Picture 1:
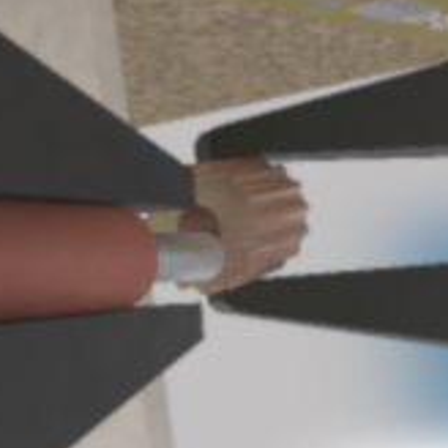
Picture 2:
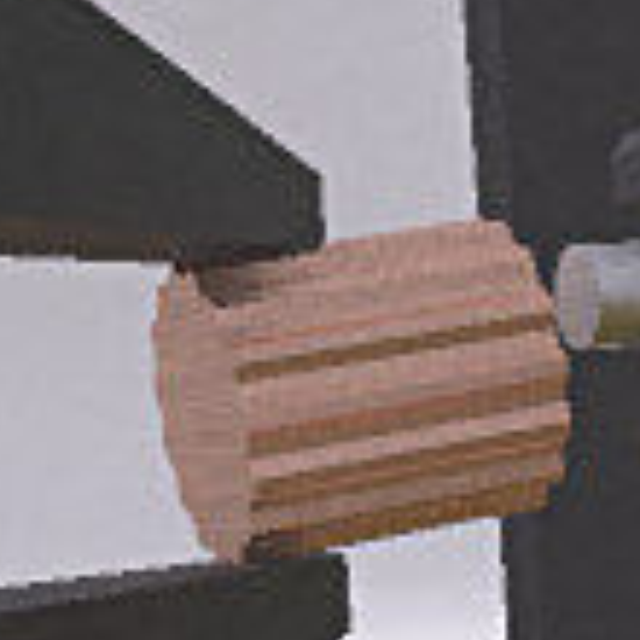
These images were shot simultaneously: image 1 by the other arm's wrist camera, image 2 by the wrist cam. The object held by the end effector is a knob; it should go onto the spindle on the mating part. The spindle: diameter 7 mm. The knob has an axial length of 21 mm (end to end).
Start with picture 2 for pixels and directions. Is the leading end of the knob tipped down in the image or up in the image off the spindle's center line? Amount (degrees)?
up, 7°
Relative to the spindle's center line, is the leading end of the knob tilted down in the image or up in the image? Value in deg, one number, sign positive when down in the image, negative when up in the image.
-7
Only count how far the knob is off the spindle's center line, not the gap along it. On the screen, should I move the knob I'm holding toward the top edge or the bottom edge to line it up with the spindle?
top
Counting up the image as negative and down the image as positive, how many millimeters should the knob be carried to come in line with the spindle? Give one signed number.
-4.3 mm
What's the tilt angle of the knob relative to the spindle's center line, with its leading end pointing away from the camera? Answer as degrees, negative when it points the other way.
-1
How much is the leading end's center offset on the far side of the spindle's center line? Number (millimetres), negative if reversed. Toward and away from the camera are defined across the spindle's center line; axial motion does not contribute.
2.4
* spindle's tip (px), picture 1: (203, 256)
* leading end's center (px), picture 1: (198, 229)
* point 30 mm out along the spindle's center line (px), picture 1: (284, 253)
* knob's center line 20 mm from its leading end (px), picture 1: (251, 216)
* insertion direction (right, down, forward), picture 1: [-0.40, 0.07, -0.92]
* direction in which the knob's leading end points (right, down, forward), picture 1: [-0.37, 0.18, -0.91]
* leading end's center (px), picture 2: (505, 364)
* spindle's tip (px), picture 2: (576, 297)
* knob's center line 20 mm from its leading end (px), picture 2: (221, 415)
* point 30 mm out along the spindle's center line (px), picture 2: (138, 315)
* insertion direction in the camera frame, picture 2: [0.92, -0.08, 0.39]
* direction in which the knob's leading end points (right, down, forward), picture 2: [0.91, -0.19, 0.36]
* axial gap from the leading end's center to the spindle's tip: 4.3 mm
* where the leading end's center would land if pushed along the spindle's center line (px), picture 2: (563, 361)
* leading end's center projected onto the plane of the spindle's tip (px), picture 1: (184, 229)
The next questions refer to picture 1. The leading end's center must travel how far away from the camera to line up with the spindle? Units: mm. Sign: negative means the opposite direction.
-2.9
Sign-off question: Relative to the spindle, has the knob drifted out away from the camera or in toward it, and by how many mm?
Out away from the camera, 2.9 mm
